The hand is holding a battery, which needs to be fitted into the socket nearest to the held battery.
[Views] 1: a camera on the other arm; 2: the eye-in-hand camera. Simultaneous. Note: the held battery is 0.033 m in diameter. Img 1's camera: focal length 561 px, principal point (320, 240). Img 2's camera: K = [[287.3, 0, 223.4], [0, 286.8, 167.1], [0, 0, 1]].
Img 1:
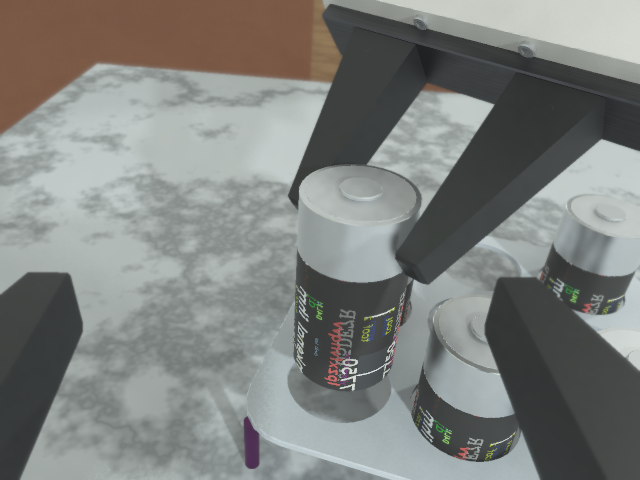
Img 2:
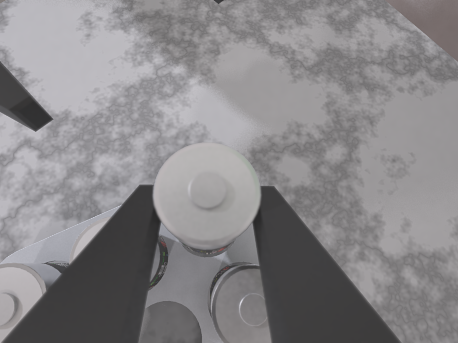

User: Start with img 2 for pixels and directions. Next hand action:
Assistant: It's lined up and straight, so guide it straight in.
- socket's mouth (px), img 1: (339, 379)
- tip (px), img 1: (343, 352)
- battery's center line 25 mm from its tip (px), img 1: (349, 294)
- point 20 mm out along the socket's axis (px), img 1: (344, 336)
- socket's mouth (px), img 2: (207, 223)
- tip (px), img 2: (207, 220)
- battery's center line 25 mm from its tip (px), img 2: (207, 211)
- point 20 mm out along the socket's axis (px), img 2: (207, 217)
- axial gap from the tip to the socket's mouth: 12.7 mm
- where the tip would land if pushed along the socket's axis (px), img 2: (207, 223)
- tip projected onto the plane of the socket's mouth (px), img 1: (340, 378)
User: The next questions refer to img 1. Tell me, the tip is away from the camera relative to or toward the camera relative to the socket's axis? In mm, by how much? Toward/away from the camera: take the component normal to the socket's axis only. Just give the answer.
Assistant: 0.2 mm away
